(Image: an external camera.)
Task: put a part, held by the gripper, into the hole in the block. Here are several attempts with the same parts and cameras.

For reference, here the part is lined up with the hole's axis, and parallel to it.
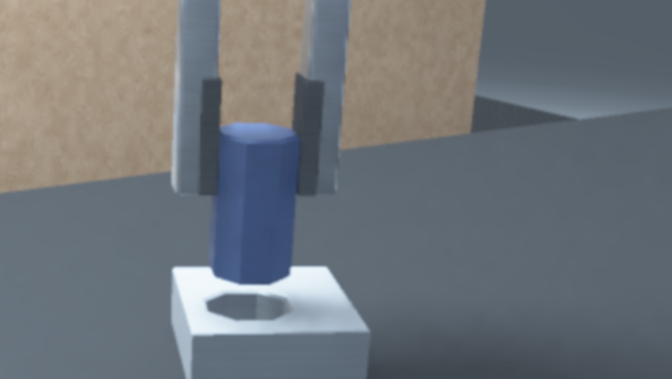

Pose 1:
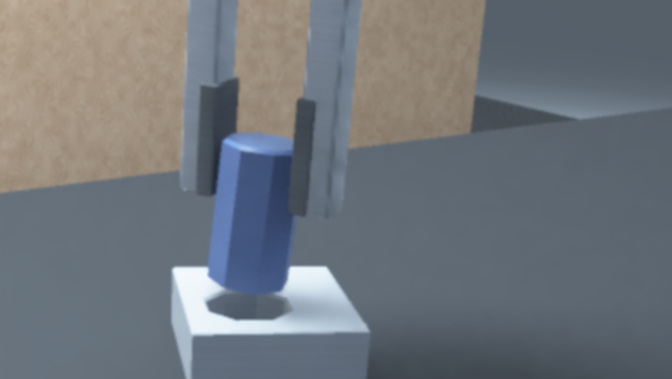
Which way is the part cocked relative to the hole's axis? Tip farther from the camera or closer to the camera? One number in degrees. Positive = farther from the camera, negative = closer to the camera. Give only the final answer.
-1
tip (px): (247, 281)

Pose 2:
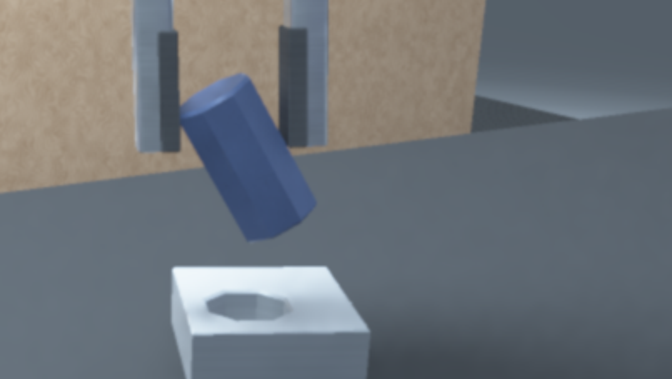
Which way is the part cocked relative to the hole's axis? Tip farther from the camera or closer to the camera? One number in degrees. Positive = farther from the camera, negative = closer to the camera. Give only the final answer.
5
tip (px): (280, 220)

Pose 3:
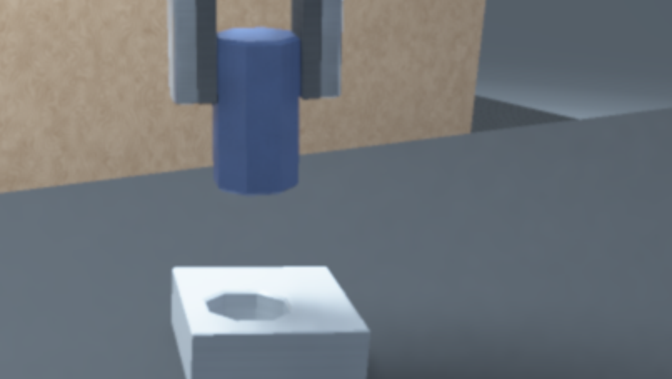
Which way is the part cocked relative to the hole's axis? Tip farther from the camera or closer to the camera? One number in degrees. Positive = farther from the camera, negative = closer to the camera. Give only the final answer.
2
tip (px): (255, 184)

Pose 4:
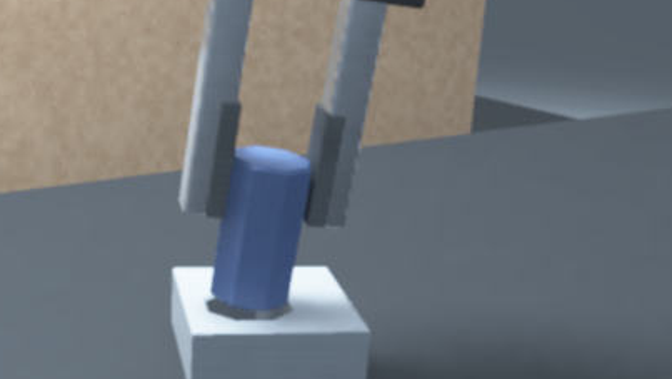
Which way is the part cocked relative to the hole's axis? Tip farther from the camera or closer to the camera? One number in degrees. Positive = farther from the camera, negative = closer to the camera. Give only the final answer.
2
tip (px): (248, 295)

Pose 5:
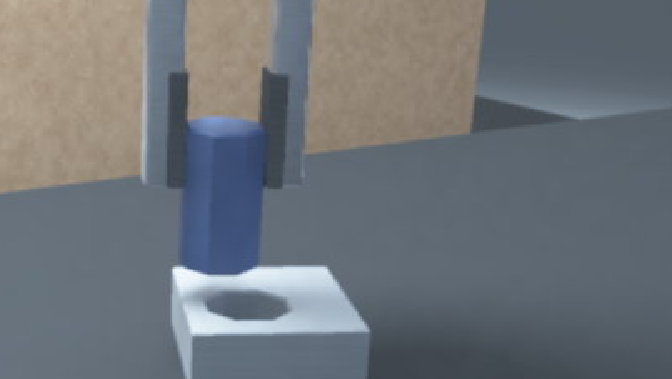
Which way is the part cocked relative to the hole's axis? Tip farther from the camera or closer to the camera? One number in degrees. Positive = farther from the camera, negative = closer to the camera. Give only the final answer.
0
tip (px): (218, 264)

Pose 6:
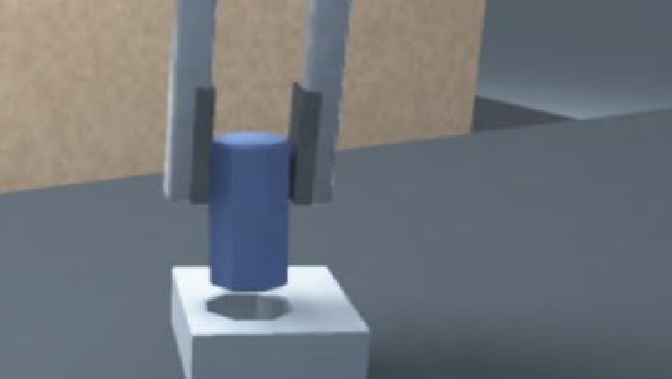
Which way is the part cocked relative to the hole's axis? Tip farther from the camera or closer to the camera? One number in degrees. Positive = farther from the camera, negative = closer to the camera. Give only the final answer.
-3
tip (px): (249, 281)

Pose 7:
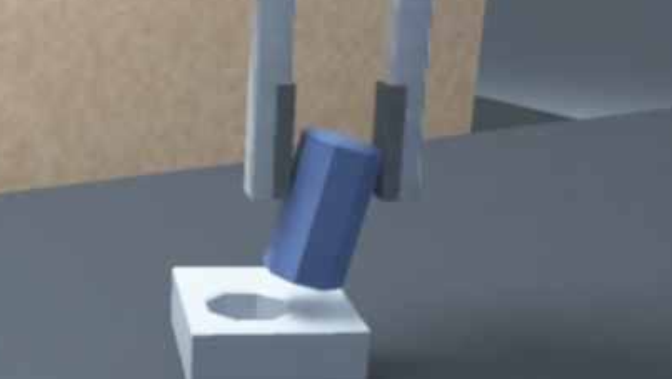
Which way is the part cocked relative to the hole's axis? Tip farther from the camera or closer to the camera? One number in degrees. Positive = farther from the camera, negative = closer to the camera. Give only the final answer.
-5
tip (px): (301, 277)
